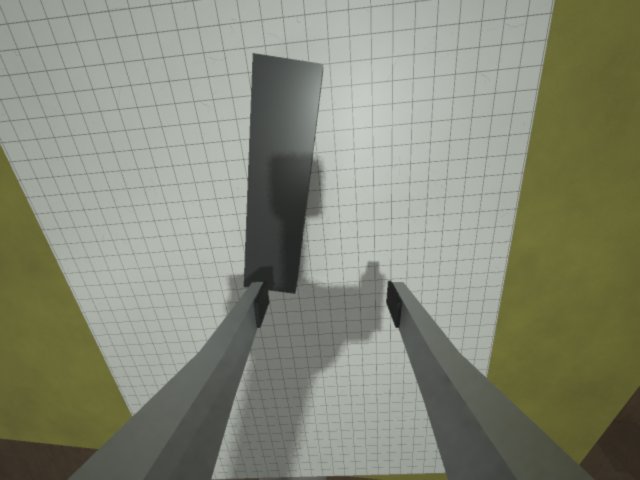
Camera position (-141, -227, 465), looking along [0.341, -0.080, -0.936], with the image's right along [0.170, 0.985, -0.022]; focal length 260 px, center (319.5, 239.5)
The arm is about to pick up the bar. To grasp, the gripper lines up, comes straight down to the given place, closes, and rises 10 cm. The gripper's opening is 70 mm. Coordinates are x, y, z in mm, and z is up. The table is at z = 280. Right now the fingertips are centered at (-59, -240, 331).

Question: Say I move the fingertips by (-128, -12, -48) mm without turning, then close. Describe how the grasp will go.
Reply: It's held firmly, and lifts cleanly.

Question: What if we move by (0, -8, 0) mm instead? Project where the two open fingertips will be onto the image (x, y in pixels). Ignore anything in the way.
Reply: (255, 293) and (372, 293)

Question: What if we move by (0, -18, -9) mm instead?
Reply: (244, 287) and (355, 287)
